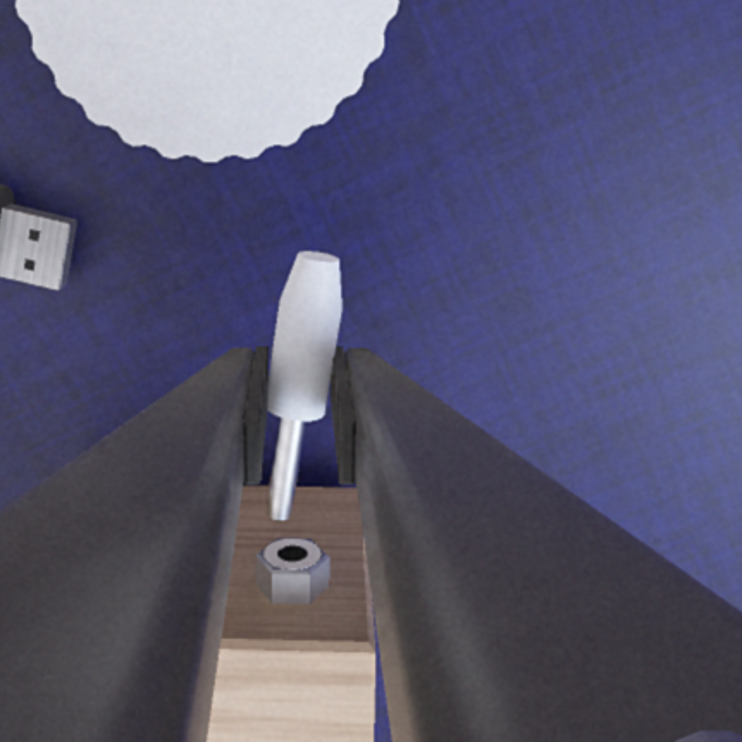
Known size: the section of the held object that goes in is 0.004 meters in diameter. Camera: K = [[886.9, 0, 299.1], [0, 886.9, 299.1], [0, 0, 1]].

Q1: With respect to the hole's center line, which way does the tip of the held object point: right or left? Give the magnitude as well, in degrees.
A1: left, 8 deg
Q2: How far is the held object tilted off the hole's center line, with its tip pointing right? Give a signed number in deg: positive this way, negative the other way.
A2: -8
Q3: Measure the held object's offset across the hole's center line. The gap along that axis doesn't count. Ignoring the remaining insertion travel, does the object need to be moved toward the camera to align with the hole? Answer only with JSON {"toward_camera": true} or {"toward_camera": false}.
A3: {"toward_camera": true}
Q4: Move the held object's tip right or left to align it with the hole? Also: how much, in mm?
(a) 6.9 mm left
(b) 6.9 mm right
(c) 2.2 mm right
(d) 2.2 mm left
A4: c
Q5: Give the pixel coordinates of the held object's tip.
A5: [277, 516]
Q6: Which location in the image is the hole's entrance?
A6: [292, 553]
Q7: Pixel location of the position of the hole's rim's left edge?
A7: [276, 553]
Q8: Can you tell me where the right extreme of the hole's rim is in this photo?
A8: [308, 553]
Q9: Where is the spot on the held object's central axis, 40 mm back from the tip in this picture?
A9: [317, 264]
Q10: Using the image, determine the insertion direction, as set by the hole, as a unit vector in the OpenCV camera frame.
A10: [0.00, 0.96, 0.27]
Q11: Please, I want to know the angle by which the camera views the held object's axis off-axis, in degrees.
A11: 61 deg
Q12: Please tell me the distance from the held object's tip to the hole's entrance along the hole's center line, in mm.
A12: 2.8 mm
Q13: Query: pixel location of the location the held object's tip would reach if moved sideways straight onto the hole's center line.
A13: [292, 536]
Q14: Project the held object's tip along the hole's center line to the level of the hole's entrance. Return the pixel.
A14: [277, 533]
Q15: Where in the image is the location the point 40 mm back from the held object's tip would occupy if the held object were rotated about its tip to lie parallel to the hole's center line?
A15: [275, 261]
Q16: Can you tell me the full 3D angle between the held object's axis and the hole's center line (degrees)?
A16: 8 deg
